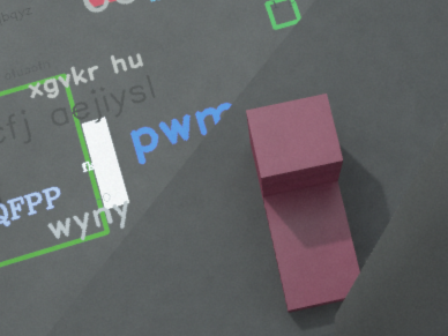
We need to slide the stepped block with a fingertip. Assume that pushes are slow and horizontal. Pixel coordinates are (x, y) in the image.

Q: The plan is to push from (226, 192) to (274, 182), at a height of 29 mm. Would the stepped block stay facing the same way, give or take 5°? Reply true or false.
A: true
